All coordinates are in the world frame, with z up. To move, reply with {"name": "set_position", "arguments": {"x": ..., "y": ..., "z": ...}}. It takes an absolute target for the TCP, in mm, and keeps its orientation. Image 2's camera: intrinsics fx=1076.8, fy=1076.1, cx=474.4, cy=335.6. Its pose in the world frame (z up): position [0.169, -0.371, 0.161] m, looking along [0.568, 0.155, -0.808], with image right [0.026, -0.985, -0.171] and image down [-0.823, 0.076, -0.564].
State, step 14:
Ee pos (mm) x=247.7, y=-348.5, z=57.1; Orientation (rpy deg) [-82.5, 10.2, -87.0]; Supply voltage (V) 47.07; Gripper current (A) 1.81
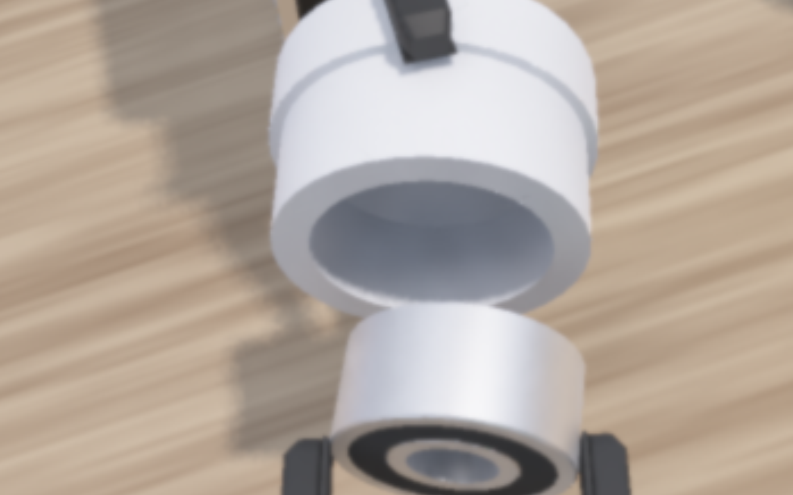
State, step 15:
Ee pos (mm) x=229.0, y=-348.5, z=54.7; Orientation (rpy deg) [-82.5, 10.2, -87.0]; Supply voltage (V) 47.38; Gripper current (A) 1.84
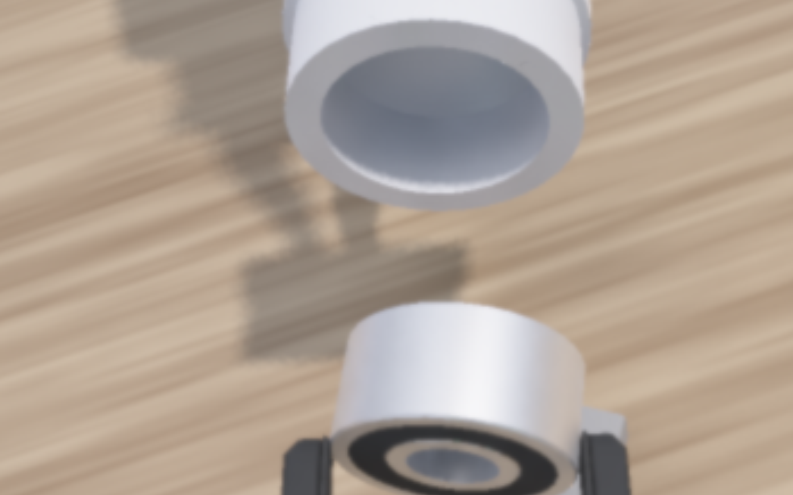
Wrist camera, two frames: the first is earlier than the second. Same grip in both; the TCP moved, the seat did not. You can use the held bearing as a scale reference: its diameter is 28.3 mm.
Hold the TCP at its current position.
{"name": "set_position", "arguments": {"x": 229.0, "y": -348.5, "z": 54.7}}
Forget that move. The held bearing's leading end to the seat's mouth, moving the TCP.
{"name": "set_position", "arguments": {"x": 258.3, "y": -345.5, "z": 65.0}}
